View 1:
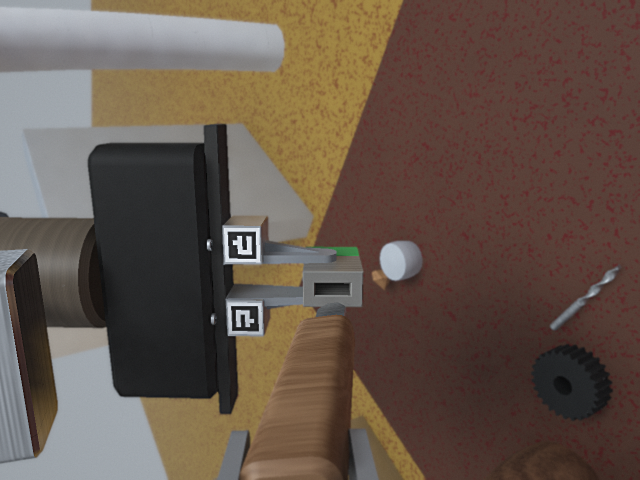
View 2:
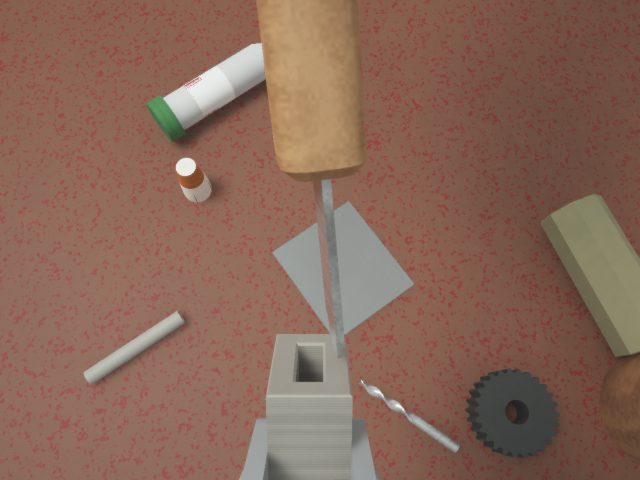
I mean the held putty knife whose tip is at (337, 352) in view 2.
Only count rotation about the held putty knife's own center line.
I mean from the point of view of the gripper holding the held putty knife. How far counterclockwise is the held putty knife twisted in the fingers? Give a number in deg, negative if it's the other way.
8
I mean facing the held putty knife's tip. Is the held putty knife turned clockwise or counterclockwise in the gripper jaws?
Clockwise
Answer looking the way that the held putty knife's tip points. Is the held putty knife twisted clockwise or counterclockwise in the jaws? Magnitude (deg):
8 degrees counterclockwise
